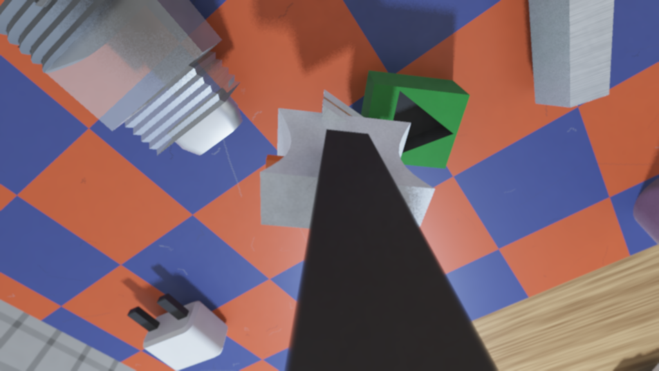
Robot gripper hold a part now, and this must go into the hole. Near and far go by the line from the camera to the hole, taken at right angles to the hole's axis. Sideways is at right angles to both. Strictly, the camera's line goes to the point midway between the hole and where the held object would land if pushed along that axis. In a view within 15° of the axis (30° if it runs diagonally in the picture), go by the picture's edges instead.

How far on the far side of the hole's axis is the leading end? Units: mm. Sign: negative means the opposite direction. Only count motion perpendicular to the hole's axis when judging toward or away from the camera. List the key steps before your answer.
Leading end at [341, 124], hole at [412, 129]
Gap along the axis ≈ 1.7 mm
Pushed straight in, it lands at [341, 123]
Its miss has a component of 29.9 px toward the camera
Scale that way ≈ 2.47 px/mm
Offset = 29.9 / 2.47 = 12.1 mm
Final answer: -12.1

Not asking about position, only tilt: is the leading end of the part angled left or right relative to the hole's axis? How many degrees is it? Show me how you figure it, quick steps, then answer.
Leading end at [341, 124]
10 mm back along its center line: [341, 139]
If it were straight, that would be at [342, 136]
The difference has a component of 1.8 px left
At about 2.92 px/mm, that's 1.8 / 2.92 = 0.6 mm
Its rear end leans asin(0.6 / 10) = 3° that way, so its leading end points right
Final answer: 3° right

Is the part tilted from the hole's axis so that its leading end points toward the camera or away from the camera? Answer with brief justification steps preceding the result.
Leading end at [341, 124]
10 mm back along its center line: [341, 139]
If it were straight, that would be at [342, 136]
The difference has a component of 2.7 px away from the camera
At about 2.7 px/mm, that's 2.7 / 2.7 = 1.0 mm
Its rear end leans asin(1.0 / 10) = 6° that way, so its leading end points toward the camera
Final answer: toward
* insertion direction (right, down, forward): [-0.02, -0.53, 0.85]
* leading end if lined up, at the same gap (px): [413, 131]
